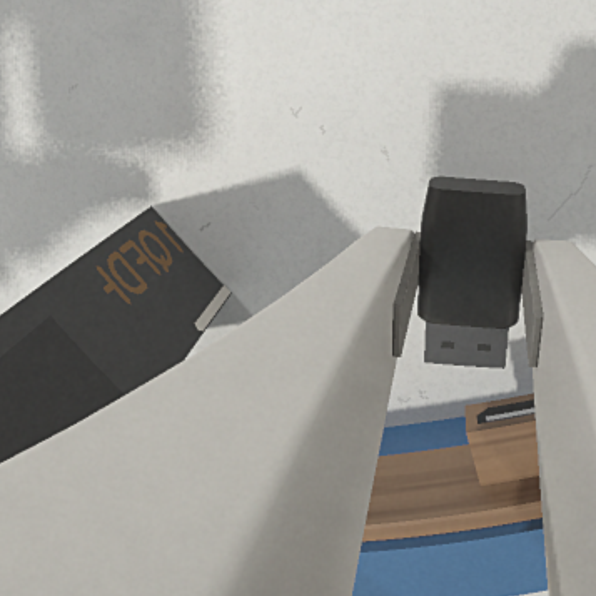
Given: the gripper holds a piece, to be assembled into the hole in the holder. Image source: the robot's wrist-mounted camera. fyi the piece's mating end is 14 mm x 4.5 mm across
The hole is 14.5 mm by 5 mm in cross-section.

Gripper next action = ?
Tilt the piece's tail end 14° to the left and 3° away from the viewer, pivoting on its leading end. Roll it 4° anticlockwise, as seen from its tail end. Move the piece 6.8 mm to the right and 1.4 mm away from the viewer. Then slide it straight in.
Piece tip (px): (465, 360)
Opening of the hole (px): (515, 410)
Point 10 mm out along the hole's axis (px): (505, 366)
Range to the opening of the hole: 13.1 cm
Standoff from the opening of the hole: 13.9 mm
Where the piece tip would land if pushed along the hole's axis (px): (479, 421)
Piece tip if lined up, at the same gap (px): (502, 348)
